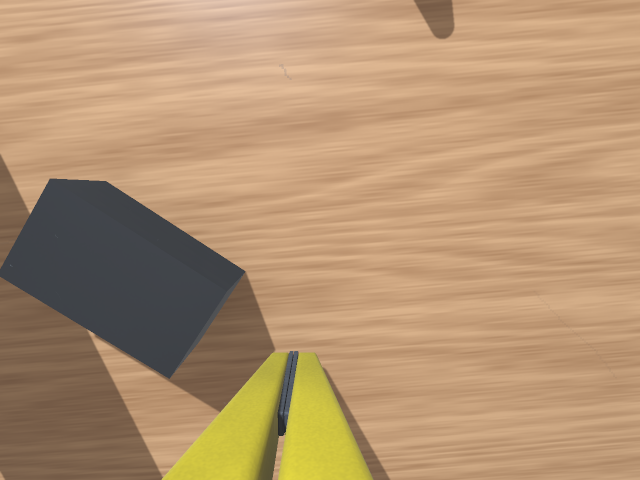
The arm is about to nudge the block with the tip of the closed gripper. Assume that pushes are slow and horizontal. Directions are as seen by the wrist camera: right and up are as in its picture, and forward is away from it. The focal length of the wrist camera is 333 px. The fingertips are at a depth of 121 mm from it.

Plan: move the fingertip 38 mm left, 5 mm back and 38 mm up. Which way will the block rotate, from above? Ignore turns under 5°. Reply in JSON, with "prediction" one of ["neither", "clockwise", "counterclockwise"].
{"prediction": "counterclockwise"}
